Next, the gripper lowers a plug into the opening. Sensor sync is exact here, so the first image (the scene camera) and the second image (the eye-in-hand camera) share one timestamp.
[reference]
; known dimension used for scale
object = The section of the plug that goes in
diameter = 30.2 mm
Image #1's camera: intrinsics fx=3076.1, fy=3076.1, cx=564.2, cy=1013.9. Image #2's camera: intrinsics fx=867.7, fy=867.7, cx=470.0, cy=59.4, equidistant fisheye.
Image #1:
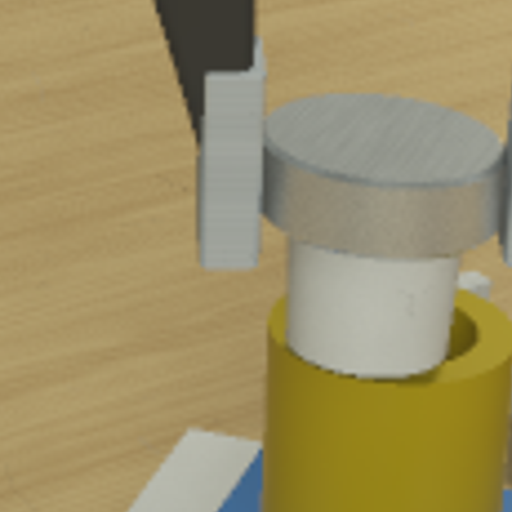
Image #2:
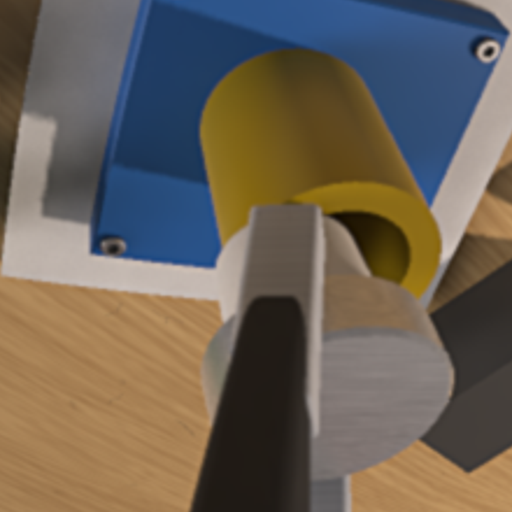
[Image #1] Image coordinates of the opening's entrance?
[393, 327]

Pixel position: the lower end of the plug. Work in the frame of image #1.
[366, 342]

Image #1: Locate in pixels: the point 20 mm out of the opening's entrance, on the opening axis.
[399, 222]

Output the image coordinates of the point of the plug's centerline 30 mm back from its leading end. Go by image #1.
[380, 178]

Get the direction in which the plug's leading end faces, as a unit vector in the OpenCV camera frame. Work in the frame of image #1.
[-0.12, 0.80, 0.58]

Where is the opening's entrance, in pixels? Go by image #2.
[338, 269]

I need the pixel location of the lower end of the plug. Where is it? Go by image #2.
[286, 266]

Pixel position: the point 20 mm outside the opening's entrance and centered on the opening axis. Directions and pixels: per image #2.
[365, 339]

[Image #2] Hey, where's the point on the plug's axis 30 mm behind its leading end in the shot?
[326, 382]

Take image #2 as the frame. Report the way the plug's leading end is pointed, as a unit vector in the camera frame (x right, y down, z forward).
[-0.38, -0.50, 0.78]

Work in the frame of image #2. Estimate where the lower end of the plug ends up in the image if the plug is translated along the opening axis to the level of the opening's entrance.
[283, 258]

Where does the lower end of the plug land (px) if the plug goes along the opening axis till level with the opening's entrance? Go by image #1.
[365, 354]

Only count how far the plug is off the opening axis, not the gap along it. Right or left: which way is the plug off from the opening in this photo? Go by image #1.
It's off to the left.

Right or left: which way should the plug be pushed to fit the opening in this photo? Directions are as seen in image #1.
It should be pushed to the right.

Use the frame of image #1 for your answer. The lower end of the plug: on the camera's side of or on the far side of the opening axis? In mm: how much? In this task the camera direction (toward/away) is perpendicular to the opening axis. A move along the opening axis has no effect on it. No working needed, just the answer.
Camera's side, 12 mm

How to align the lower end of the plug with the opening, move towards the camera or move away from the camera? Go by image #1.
Away

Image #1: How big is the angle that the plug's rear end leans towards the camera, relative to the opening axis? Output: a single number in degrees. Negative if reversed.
-2

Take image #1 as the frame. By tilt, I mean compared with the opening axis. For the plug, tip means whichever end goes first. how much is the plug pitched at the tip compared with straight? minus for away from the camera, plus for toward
+2°
